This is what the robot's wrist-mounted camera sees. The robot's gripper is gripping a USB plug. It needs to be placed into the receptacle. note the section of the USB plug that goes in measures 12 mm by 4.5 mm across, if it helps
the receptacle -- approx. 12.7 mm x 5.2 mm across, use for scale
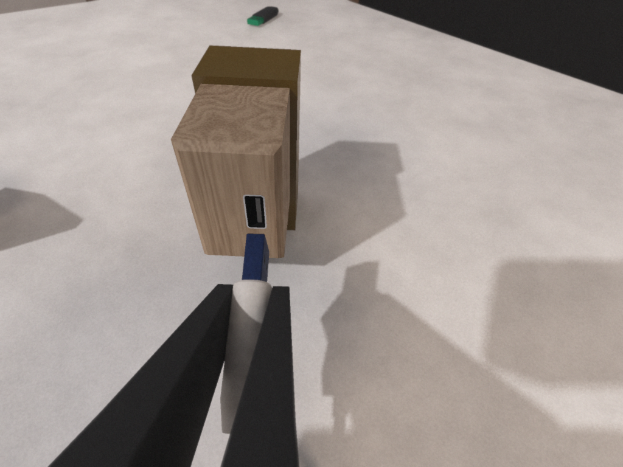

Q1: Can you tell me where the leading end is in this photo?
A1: [258, 242]
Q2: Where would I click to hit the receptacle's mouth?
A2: [255, 212]
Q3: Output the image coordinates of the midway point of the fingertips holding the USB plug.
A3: [254, 303]
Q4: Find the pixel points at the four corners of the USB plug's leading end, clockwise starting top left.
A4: [246, 233], [264, 233], [269, 251], [253, 251]
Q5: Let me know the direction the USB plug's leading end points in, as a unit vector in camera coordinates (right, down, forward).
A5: [0.02, -0.91, 0.41]
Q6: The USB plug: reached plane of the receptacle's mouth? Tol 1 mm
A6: no
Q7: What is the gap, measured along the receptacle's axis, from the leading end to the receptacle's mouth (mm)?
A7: 13.3
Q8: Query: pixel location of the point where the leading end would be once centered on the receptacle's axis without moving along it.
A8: [248, 247]
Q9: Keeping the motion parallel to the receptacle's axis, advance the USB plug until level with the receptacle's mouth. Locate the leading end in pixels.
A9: [264, 207]
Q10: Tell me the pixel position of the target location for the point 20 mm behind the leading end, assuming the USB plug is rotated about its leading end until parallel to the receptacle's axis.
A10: [247, 311]
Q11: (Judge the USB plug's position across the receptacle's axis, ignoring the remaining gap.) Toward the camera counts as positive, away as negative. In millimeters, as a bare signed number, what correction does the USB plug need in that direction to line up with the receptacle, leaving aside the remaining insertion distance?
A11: -2.6
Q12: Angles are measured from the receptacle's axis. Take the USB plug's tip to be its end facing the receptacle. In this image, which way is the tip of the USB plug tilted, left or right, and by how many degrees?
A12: Left, 4.3 degrees
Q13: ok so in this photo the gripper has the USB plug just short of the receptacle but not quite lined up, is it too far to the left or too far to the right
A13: too far to the right
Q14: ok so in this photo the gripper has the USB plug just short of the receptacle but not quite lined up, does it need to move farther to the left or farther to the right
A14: farther to the left
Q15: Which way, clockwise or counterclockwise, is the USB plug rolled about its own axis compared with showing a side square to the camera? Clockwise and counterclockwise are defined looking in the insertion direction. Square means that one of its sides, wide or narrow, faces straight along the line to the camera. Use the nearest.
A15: counterclockwise
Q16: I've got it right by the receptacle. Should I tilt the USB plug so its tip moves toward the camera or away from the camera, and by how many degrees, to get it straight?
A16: Tip away from the camera, 17.4°
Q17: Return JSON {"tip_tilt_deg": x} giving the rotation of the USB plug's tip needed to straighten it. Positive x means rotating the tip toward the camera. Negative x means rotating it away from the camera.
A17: {"tip_tilt_deg": -17.4}
